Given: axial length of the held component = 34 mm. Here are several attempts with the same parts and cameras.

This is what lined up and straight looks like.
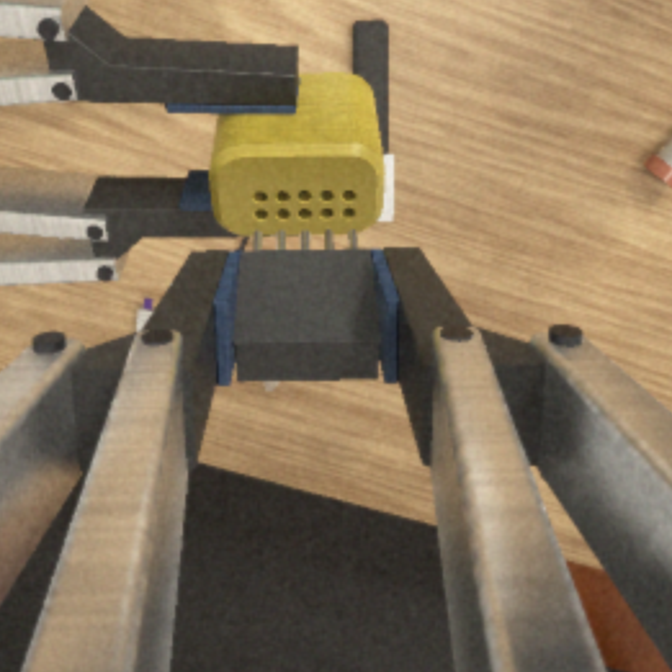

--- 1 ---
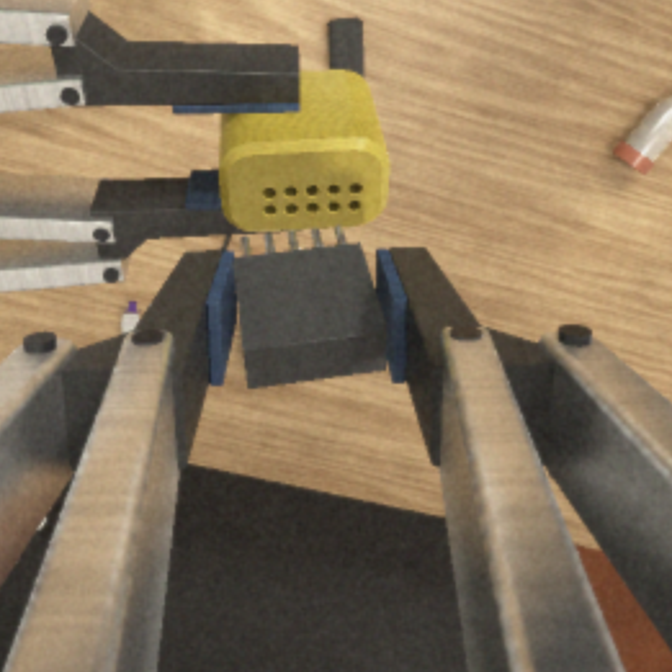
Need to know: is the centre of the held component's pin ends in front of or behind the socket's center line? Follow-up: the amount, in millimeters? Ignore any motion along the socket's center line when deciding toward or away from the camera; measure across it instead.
In front, 3 mm

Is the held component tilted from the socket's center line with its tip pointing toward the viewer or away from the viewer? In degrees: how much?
Toward, 0.5°

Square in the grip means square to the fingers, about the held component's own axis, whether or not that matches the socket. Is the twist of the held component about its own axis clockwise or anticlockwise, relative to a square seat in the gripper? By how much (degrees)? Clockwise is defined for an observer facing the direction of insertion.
Anticlockwise, 0.9°

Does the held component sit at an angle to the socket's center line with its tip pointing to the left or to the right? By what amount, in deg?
Left, 4.4°

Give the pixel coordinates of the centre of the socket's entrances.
(312, 200)

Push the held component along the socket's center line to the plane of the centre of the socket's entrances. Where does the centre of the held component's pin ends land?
(287, 194)

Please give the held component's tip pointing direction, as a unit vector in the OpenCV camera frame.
[-0.14, -0.61, 0.78]

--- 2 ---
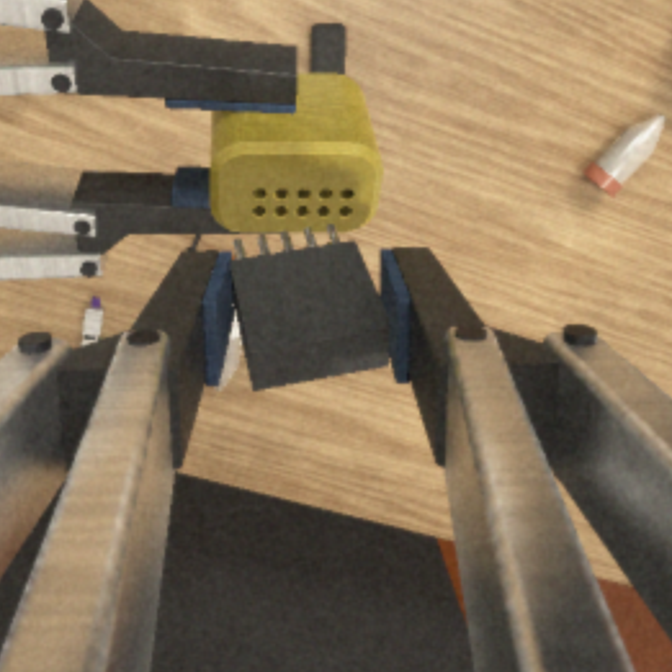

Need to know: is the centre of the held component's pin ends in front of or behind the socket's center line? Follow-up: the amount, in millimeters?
In front, 2 mm

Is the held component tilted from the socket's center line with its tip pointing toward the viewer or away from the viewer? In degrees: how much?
Toward, 0.7°

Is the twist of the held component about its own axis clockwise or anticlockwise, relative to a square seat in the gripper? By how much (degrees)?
0.0°

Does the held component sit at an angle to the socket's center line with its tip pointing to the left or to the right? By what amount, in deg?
Left, 8.4°

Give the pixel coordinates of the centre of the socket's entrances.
(303, 203)

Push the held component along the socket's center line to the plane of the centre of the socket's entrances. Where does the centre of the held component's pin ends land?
(281, 200)

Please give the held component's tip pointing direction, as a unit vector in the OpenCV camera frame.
[-0.22, -0.60, 0.77]

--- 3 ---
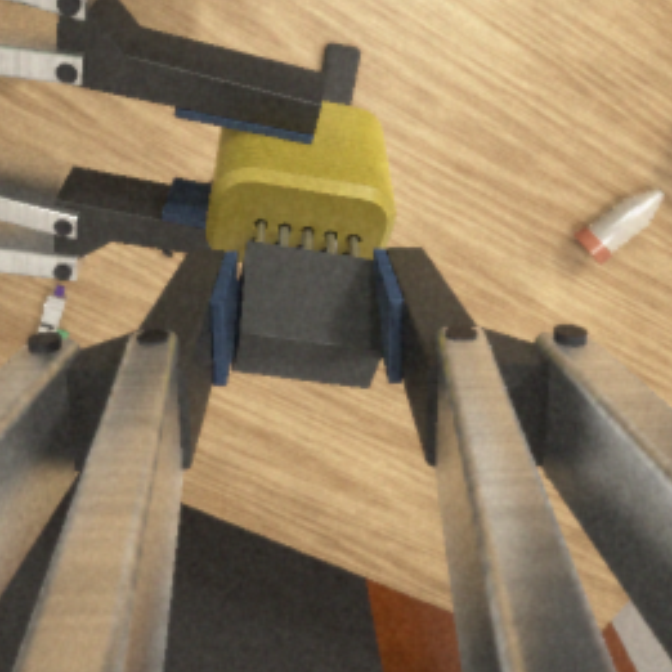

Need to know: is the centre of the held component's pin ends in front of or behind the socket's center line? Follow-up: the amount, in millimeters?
0 mm

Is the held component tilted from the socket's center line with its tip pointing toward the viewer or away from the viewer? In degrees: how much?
Toward, 0.3°

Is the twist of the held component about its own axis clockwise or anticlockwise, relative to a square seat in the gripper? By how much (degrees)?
Clockwise, 12.5°

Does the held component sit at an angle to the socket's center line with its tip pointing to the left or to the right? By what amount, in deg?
0.0°

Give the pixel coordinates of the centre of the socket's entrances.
(305, 241)

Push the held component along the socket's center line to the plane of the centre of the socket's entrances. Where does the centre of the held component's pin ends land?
(305, 241)

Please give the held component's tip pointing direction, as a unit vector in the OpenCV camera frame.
[0.00, -0.62, 0.79]

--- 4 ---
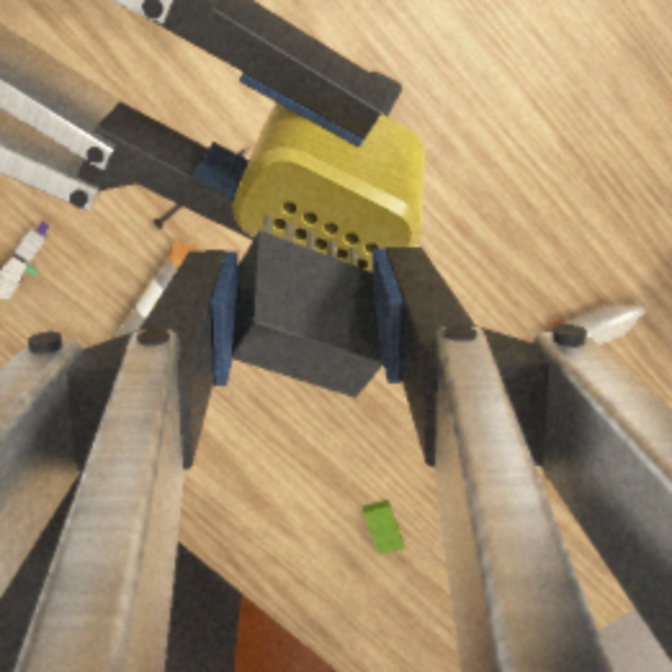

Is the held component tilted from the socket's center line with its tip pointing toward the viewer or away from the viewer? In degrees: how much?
Toward, 1.7°

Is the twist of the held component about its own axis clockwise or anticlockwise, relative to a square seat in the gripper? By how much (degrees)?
Clockwise, 27.2°

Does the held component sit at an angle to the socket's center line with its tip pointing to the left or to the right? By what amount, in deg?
Left, 9.4°

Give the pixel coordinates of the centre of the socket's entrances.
(325, 237)

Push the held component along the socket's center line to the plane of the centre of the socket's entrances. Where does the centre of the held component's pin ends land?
(307, 234)

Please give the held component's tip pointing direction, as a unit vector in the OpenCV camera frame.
[0.00, -0.62, 0.79]

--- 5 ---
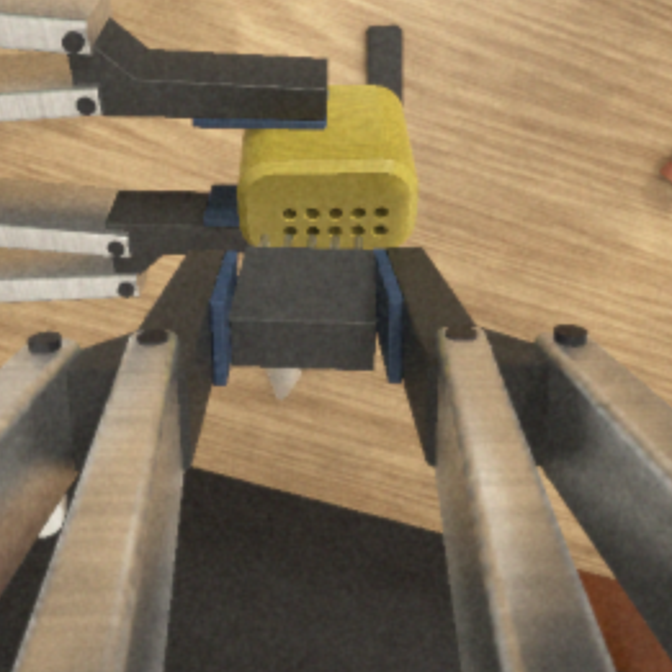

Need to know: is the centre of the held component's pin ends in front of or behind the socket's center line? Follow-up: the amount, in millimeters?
Behind, 1 mm

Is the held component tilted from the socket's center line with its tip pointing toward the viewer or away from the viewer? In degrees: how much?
Away, 9.5°

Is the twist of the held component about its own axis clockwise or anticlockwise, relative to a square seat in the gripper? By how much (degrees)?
Clockwise, 0.3°

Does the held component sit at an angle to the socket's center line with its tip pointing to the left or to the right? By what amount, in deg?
Right, 3.4°

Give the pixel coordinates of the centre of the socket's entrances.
(335, 223)

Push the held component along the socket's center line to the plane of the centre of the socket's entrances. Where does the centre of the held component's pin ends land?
(311, 229)

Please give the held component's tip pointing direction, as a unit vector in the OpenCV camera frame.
[0.07, -0.48, 0.88]

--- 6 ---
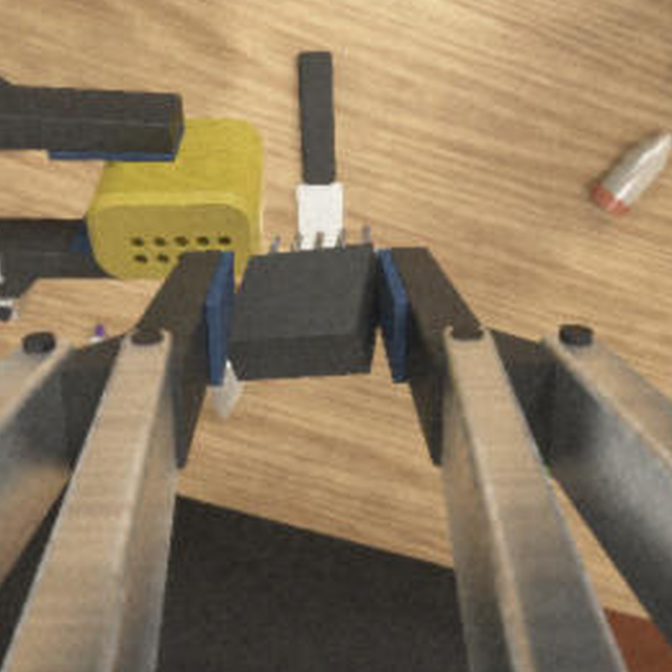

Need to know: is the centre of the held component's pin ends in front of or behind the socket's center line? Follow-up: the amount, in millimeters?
In front, 13 mm

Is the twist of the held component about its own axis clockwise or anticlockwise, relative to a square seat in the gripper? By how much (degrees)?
Anticlockwise, 15.9°

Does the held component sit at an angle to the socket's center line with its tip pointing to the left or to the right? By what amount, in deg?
Right, 11.3°

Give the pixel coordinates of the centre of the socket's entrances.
(181, 251)

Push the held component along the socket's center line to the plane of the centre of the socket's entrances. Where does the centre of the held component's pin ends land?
(322, 216)

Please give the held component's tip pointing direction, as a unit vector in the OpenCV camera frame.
[0.19, -0.59, 0.79]

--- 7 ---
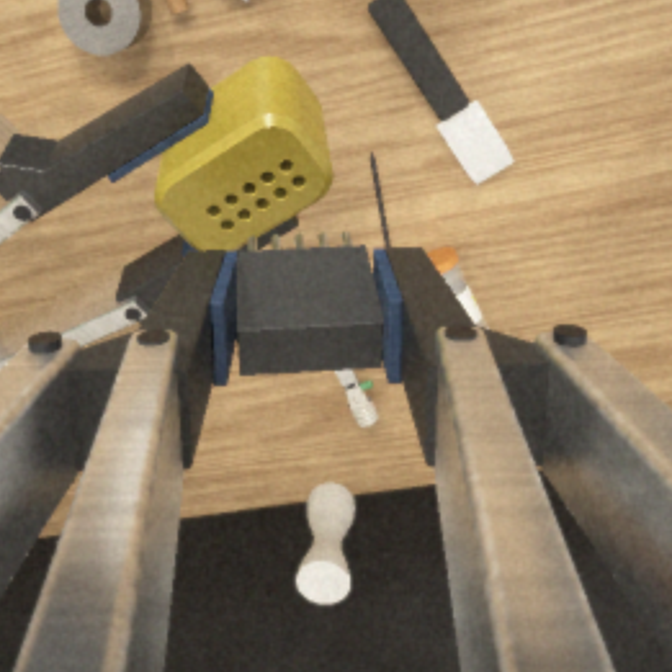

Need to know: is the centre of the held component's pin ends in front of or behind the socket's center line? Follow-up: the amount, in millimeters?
Behind, 5 mm

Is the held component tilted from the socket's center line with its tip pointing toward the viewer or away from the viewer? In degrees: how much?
Away, 2.6°

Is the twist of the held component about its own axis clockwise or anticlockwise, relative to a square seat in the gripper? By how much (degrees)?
Anticlockwise, 0.3°

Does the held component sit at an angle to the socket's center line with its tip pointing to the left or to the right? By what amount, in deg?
Left, 0.5°

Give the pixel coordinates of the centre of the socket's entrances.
(256, 197)

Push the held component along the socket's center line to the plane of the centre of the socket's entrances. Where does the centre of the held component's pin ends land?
(296, 212)

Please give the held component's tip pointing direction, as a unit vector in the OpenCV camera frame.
[-0.06, -0.51, 0.86]
